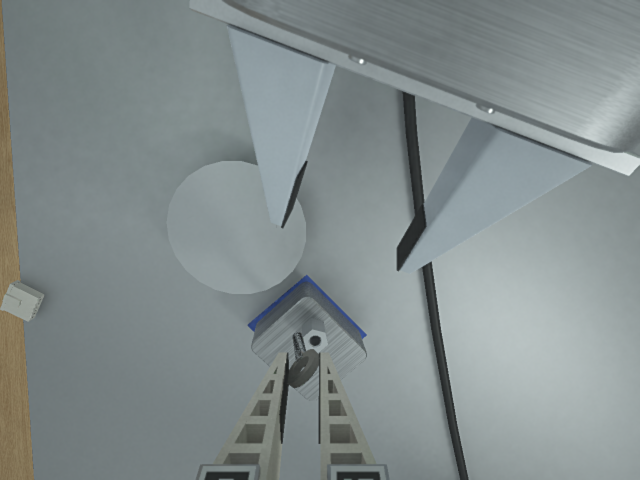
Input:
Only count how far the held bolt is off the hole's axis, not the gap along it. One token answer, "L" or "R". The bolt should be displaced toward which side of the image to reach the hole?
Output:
R
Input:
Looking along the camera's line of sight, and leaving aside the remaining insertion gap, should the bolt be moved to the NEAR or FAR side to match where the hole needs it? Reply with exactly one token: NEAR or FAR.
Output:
FAR
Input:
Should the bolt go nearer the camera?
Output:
No
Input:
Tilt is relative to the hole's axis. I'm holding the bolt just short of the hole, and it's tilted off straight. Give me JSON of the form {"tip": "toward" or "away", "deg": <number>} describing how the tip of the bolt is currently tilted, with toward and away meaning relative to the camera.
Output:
{"tip": "away", "deg": 9.0}
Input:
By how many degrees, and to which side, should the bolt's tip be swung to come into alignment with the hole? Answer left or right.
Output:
4.4 degrees, right
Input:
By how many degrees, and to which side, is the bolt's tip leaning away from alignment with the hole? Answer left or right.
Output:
4.4 degrees, left
